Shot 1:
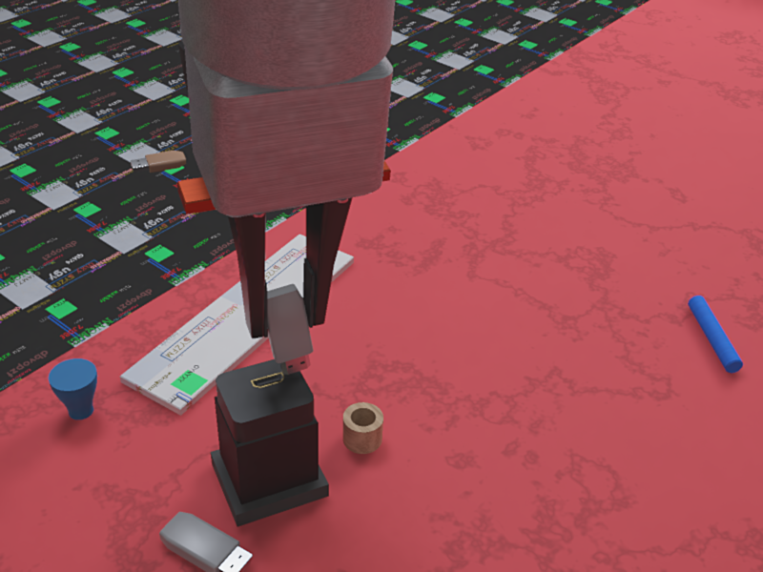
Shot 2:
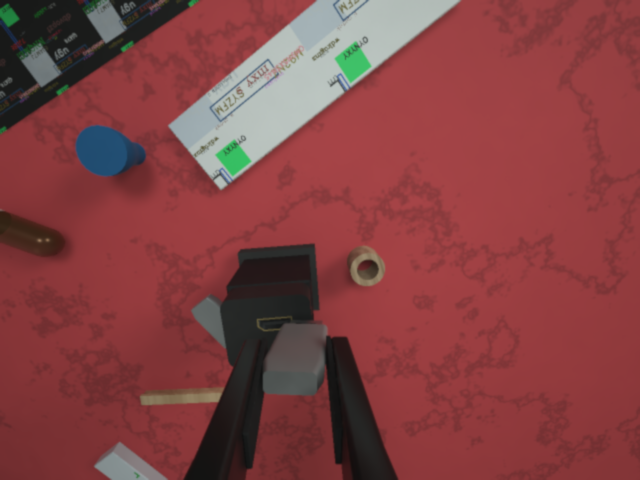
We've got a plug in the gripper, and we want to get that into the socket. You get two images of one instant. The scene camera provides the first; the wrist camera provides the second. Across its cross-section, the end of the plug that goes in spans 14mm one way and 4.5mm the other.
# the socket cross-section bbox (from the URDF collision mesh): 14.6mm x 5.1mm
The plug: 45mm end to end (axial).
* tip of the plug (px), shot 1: (296, 369)
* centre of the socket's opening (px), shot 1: (268, 380)
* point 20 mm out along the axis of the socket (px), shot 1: (266, 349)
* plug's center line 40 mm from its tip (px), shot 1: (281, 299)
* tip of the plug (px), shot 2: (307, 325)
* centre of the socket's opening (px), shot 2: (275, 323)
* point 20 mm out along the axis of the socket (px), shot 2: (269, 351)
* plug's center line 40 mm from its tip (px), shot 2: (292, 374)
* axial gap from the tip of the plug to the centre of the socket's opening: 2.7 mm
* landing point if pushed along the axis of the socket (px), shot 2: (307, 322)
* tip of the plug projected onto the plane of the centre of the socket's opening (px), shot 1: (296, 373)

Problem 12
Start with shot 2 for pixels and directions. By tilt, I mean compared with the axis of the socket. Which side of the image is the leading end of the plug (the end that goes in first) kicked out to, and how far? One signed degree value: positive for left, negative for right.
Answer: -7°

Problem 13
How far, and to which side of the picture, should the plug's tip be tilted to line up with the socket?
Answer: 7° to the left

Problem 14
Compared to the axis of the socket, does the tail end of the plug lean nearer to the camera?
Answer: yes

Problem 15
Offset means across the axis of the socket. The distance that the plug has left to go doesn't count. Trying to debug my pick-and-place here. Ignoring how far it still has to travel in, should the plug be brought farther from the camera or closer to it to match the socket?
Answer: Farther

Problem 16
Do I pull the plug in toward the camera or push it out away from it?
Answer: Push it out away from the camera, 2.1 mm.

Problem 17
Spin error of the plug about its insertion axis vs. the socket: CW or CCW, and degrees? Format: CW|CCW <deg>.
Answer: CW 4
